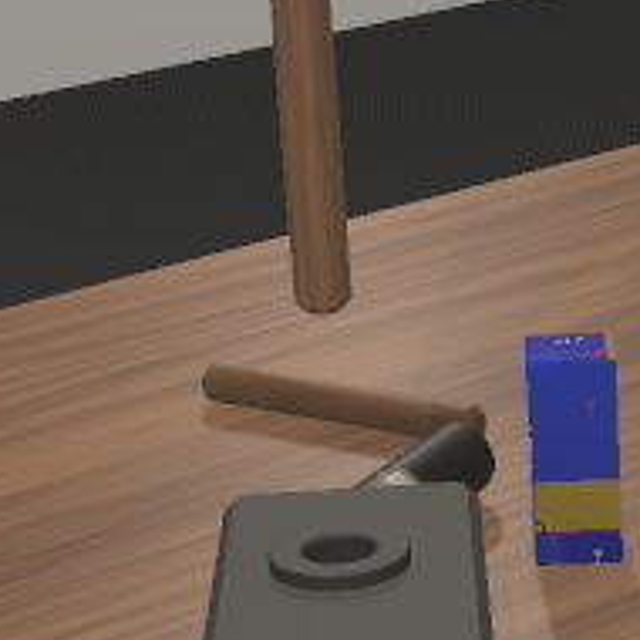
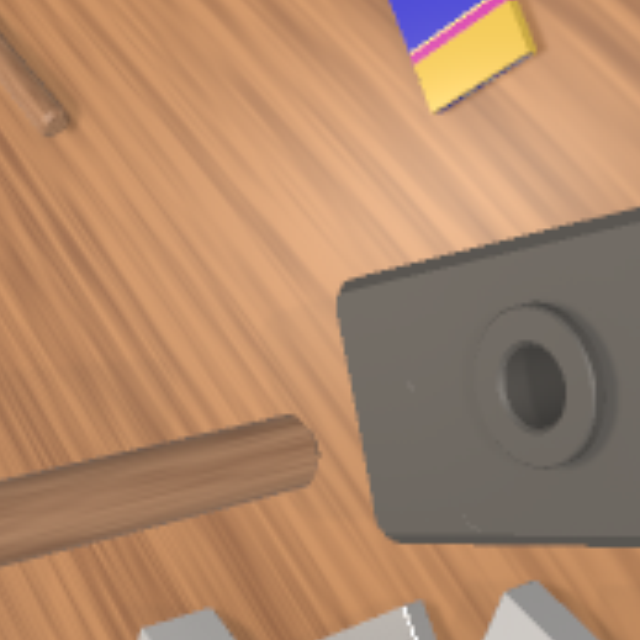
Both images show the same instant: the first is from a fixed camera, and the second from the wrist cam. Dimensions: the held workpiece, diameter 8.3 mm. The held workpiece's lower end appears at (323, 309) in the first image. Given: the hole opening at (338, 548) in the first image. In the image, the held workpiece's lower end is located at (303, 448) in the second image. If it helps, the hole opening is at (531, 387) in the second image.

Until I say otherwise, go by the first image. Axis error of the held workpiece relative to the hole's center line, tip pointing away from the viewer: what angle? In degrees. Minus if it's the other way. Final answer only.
0

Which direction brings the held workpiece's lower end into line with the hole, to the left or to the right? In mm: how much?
0 mm

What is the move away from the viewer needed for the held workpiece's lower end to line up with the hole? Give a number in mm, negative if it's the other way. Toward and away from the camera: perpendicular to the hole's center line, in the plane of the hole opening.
1

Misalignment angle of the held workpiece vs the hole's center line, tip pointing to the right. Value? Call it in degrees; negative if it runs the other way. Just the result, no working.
0

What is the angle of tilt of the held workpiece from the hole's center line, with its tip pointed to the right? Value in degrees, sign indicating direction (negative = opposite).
0
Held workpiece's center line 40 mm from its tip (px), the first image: (302, 32)
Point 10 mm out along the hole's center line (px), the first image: (334, 485)
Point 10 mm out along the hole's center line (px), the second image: (478, 401)
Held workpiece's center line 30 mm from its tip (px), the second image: (68, 506)
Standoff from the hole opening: 38 mm
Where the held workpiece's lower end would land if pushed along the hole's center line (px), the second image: (527, 392)
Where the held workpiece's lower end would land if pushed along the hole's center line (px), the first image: (342, 550)
